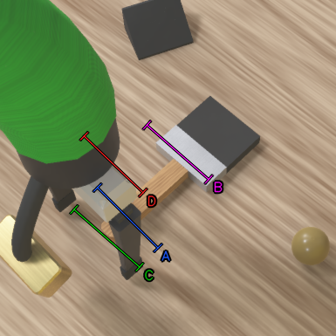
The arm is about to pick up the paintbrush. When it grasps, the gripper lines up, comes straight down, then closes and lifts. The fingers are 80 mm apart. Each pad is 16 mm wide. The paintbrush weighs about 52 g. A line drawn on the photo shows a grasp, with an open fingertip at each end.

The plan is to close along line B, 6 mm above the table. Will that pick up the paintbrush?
No.
